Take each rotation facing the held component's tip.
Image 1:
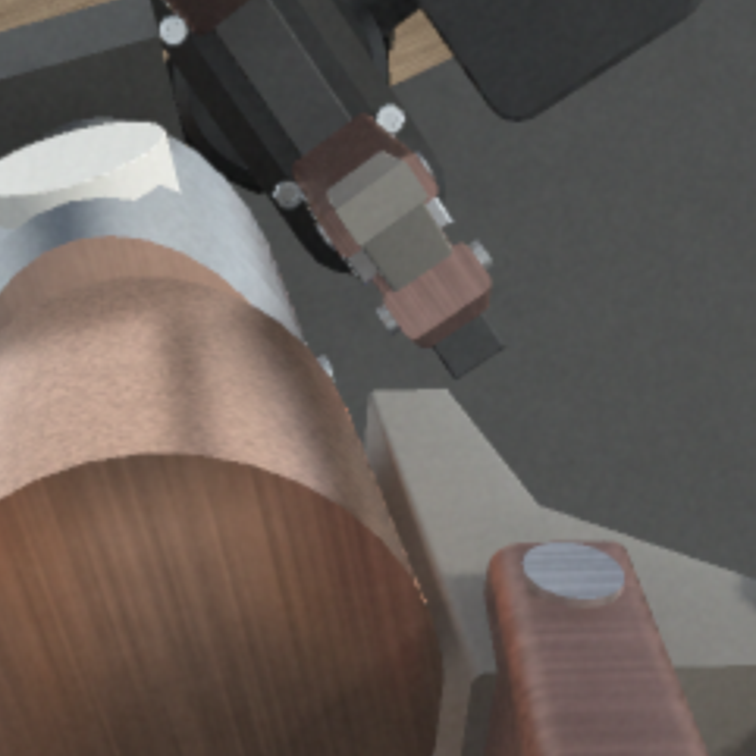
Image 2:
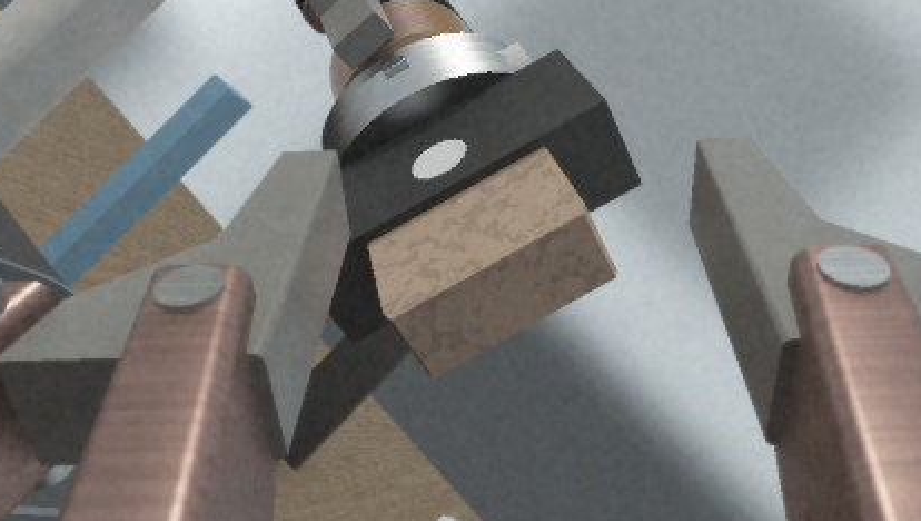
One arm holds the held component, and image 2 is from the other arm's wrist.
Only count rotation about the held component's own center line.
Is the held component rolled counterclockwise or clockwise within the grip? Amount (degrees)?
13° clockwise
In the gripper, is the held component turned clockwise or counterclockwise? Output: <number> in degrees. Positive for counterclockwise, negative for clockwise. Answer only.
-13
